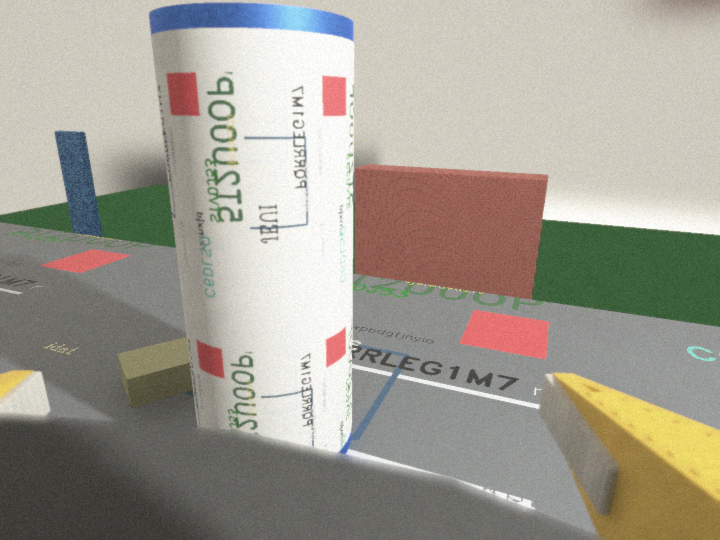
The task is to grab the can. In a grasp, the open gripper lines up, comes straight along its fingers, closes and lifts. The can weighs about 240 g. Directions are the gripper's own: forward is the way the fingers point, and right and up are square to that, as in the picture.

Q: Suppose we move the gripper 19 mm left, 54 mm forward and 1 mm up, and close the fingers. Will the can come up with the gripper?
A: No.

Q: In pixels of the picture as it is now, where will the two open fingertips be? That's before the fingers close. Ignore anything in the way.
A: [98, 277] and [403, 279]

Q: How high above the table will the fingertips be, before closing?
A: 68 mm
